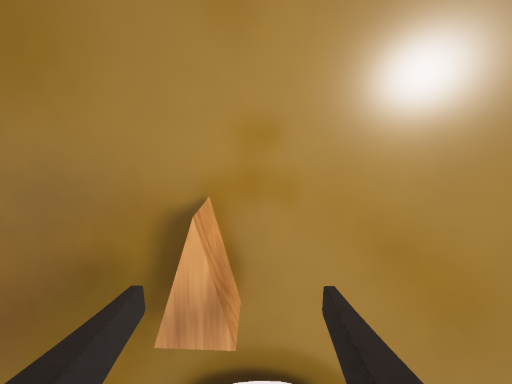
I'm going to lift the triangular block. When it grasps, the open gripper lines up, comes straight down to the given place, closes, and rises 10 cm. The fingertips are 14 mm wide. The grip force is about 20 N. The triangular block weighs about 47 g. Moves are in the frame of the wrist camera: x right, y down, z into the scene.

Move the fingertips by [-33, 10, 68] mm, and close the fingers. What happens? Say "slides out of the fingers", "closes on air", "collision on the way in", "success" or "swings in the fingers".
success

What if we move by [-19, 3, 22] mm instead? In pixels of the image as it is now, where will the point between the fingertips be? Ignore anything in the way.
[198, 284]
